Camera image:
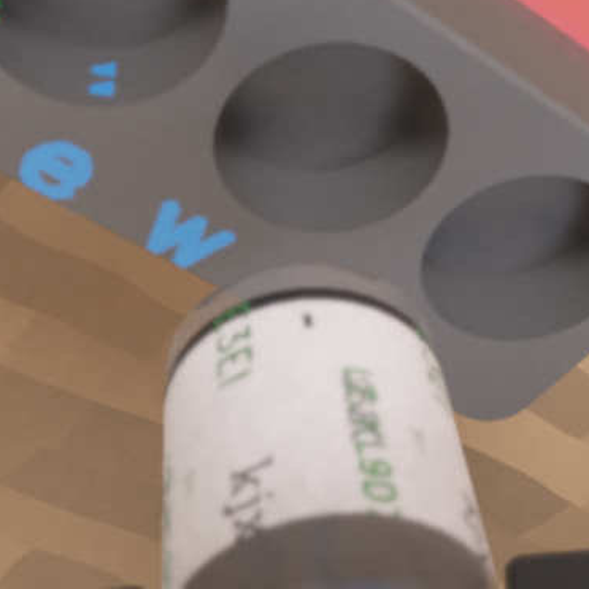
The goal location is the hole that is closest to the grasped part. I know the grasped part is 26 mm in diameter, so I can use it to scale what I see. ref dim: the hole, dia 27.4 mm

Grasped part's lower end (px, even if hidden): x=298, y=353
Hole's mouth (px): x=331, y=142
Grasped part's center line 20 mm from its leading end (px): x=320, y=527
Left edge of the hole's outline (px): x=214, y=159
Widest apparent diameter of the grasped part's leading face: 222 px
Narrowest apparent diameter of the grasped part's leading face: 168 px
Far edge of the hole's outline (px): x=343, y=232
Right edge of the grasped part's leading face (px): x=408, y=336
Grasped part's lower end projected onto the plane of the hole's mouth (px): x=280, y=186
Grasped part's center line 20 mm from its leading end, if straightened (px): x=318, y=537
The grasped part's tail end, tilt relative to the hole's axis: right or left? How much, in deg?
Right, 1 degree
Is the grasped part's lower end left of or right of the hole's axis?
Left
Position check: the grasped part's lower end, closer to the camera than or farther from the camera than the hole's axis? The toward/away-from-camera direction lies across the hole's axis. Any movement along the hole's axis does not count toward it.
Farther
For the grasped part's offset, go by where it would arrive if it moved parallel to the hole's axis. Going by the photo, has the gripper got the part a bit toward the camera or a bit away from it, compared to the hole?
A bit away from the camera, 5 mm.
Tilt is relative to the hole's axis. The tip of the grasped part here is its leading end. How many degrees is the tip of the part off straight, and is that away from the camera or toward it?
3°, away from the camera
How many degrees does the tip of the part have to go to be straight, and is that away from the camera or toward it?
3°, toward the camera
